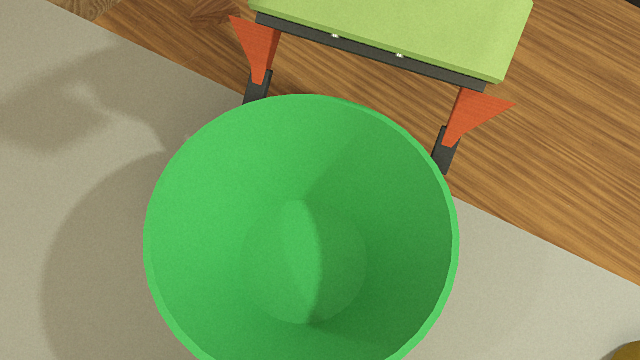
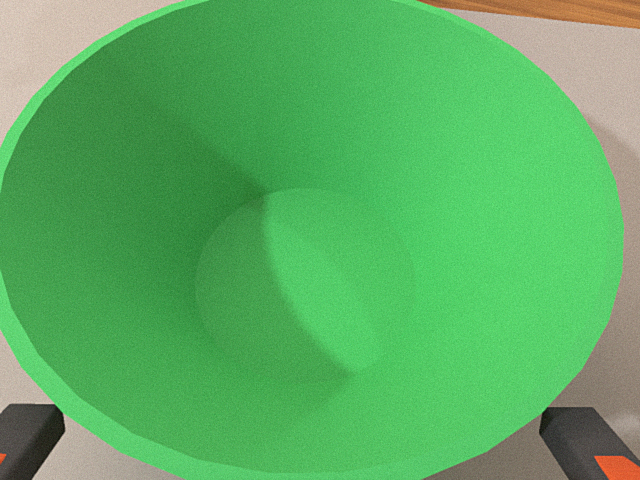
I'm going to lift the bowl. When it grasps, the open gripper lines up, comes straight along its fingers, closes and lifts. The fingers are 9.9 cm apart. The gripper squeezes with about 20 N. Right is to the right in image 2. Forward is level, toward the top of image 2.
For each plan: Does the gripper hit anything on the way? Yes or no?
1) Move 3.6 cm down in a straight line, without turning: No
